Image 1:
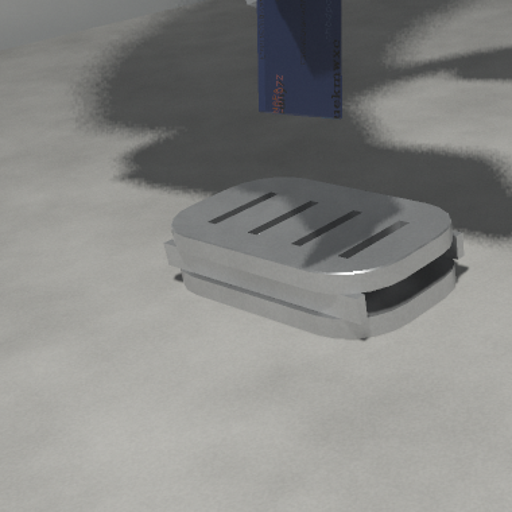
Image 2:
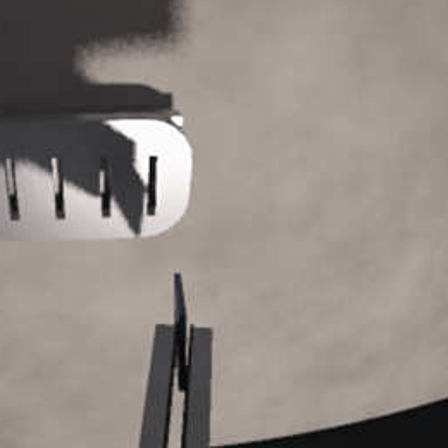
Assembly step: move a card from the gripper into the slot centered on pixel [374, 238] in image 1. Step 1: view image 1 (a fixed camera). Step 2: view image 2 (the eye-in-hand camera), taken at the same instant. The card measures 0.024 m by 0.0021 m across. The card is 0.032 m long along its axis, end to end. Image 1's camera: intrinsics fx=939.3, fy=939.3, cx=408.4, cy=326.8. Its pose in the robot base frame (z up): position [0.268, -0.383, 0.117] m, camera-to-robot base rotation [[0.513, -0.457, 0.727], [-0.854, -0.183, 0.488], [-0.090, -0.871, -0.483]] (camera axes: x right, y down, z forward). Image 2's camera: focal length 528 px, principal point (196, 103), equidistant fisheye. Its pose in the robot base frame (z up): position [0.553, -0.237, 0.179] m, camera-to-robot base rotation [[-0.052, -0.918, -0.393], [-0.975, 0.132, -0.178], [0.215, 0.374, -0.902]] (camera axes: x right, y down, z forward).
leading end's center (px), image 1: (302, 115)
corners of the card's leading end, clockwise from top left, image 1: (258, 112), (265, 111), (342, 119), (335, 119)
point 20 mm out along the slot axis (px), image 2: (161, 217)
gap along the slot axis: 39.5 mm
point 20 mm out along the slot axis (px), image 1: (366, 166)
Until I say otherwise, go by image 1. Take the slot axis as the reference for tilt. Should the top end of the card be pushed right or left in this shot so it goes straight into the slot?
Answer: Left.
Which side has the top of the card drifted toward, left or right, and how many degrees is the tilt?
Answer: Right, 7.3°
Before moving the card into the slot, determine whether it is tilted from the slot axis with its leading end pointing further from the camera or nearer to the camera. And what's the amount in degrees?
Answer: nearer, 20.4 degrees
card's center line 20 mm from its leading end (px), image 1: (301, 23)
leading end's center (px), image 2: (177, 307)
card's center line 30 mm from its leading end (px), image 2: (182, 351)
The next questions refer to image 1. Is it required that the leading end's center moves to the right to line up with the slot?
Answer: yes
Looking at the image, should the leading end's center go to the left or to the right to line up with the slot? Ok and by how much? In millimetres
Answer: right, 13.4 mm
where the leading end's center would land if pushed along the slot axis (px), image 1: (325, 274)
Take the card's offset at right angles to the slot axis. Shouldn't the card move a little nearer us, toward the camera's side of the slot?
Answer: No
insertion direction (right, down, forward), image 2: [-0.22, -0.37, 0.90]
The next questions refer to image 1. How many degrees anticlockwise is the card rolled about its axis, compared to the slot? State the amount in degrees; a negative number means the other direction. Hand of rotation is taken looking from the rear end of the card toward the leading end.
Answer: 0.0
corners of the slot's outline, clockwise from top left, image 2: (148, 155), (158, 155), (156, 215), (146, 216)
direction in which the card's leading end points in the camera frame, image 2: [-0.08, -0.04, 1.00]
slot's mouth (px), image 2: (152, 186)
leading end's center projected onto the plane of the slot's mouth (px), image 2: (157, 235)
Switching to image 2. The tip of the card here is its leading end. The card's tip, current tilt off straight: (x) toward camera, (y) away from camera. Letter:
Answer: y
